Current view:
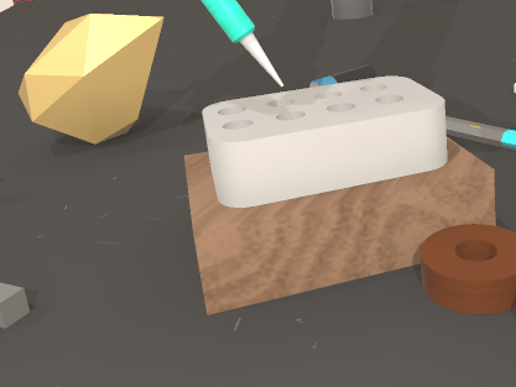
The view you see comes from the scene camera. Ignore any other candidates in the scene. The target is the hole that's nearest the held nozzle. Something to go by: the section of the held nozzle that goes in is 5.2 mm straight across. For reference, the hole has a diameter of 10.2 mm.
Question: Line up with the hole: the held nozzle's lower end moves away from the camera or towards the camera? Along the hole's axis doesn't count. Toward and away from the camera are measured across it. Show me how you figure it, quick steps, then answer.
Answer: Leading end at [282, 86], hole at [290, 115]
Gap along the axis ≈ 12.0 mm
Pushed straight in, it lands at [286, 120]
Its miss has a component of 4.3 px towards the camera
Scale that way ≈ 0.87 px/mm
Offset = 4.3 / 0.87 = 4.9 mm
=> away
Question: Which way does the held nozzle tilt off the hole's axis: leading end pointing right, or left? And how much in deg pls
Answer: right, 30°
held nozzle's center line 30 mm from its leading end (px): [226, 11]
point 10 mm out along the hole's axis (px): [287, 87]
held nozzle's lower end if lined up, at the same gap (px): [286, 81]
